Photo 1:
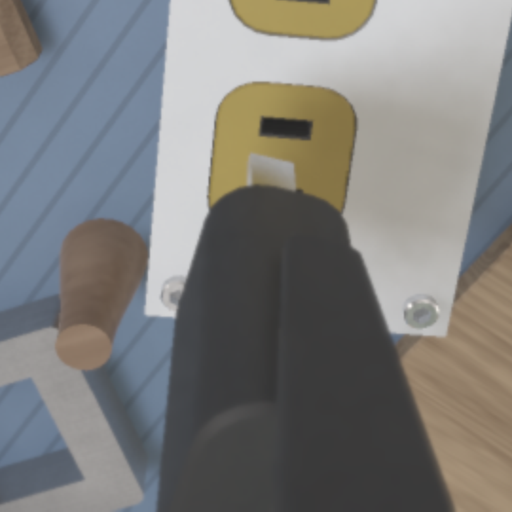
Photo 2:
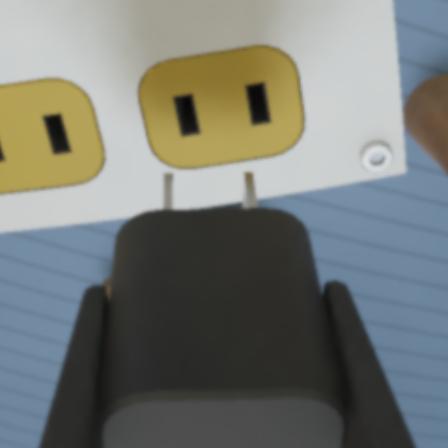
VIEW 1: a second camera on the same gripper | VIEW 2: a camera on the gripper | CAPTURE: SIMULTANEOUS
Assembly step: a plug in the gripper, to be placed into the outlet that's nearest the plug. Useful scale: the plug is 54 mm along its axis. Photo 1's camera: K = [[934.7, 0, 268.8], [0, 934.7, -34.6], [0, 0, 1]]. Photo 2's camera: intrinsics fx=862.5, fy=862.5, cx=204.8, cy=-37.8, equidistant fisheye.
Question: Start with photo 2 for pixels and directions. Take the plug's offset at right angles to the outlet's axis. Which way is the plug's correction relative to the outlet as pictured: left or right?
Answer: Right
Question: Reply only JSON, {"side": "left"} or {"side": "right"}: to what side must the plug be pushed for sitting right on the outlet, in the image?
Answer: {"side": "right"}
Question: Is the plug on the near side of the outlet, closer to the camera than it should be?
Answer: No
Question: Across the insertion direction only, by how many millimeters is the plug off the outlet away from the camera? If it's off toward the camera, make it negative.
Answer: +4.8 mm
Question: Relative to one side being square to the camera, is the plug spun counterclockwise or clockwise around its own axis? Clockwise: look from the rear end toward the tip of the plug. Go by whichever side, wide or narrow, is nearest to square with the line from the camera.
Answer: Clockwise
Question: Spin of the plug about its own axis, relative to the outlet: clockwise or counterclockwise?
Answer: Clockwise
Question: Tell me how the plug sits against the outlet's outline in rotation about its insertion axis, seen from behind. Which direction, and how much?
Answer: Clockwise, 10 degrees
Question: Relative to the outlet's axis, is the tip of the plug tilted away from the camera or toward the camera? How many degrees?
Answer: 0°
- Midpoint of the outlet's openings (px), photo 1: [281, 163]
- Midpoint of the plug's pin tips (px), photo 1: [258, 198]
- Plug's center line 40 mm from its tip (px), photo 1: [264, 415]
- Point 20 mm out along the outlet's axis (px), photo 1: [286, 235]
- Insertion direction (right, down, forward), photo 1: [-0.03, -0.32, 0.95]
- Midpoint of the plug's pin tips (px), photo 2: [208, 187]
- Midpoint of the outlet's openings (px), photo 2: [222, 110]
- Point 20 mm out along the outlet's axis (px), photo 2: [227, 171]
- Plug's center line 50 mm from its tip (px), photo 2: [221, 424]
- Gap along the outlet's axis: 16.8 mm
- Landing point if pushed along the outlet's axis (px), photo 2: [206, 134]
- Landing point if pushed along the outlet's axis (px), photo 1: [256, 140]
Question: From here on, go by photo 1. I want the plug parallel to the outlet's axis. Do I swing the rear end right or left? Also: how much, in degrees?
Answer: 0°
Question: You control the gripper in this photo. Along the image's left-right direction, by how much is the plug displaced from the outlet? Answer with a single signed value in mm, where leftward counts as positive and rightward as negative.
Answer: +3.8 mm
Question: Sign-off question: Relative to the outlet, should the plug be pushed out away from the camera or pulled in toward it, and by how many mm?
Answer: Out away from the camera, 4.3 mm
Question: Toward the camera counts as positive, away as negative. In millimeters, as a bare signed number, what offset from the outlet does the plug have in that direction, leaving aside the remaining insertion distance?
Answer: 4.3
